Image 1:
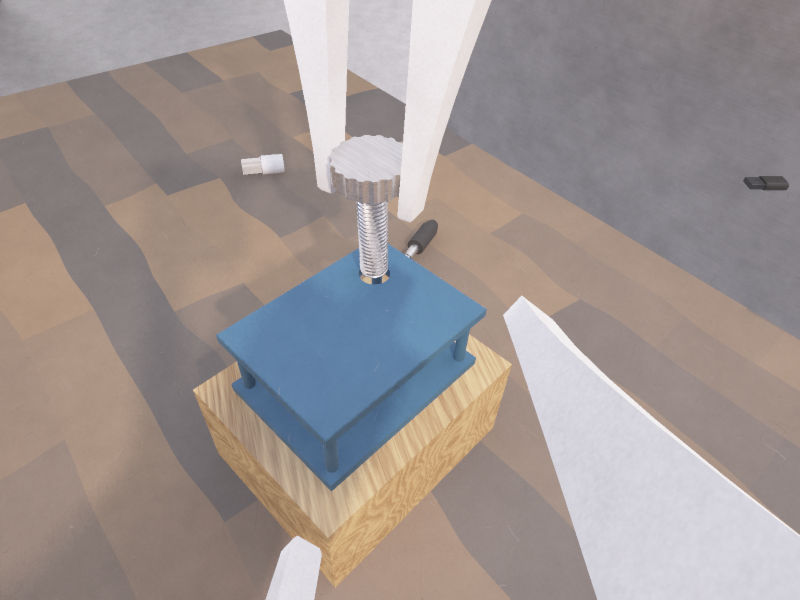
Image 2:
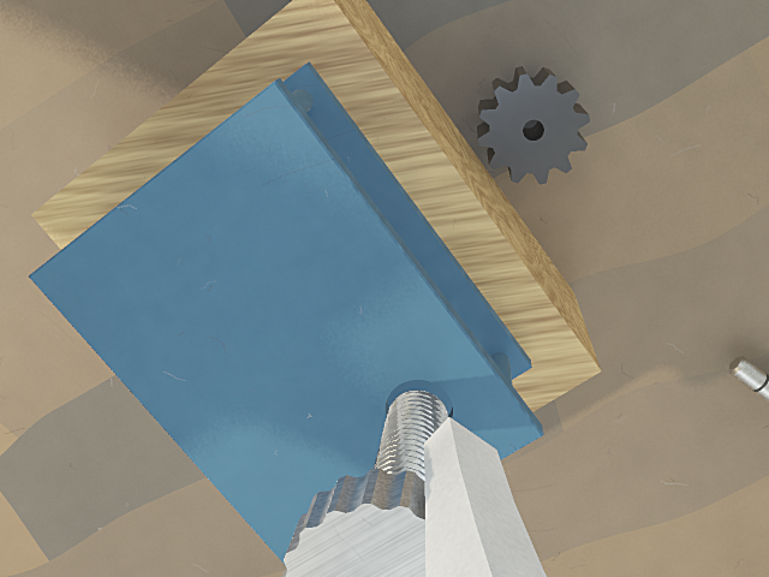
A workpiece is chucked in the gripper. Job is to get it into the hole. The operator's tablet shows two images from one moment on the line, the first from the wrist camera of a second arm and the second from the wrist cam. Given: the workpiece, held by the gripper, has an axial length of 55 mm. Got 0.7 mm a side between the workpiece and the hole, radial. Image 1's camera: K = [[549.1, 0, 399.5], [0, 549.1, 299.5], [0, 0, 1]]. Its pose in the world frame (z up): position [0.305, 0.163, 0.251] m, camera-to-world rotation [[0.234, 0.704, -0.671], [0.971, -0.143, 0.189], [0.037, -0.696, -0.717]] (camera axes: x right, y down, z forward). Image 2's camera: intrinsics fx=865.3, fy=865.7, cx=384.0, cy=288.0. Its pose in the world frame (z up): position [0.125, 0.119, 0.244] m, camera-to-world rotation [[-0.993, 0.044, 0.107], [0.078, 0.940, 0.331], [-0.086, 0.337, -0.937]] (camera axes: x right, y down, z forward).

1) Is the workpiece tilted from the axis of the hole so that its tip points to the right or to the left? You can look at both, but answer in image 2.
Right

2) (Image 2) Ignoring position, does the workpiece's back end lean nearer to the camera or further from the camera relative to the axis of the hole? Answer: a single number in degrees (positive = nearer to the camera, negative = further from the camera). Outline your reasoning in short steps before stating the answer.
If it were straight, the workpiece would be seen about 28° from end-on
It's seen about 27° from end-on
Its back end leans 28 - 27 = 1° nearer to the camera, so its tip points further from the camera
=> 1
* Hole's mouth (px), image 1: [374, 273]
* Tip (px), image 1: [374, 268]
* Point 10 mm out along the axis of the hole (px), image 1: [374, 255]
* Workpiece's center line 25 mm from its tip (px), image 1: [372, 223]
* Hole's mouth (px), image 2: [419, 410]
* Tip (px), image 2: [418, 416]
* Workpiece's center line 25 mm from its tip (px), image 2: [405, 482]
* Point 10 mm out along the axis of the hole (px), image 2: [416, 435]
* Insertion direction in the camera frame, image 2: [0.09, -0.34, 0.94]
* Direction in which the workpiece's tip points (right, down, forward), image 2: [0.12, -0.31, 0.94]
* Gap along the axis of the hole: 2.7 mm
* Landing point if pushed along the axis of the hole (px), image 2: [419, 409]
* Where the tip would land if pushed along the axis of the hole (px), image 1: [374, 273]
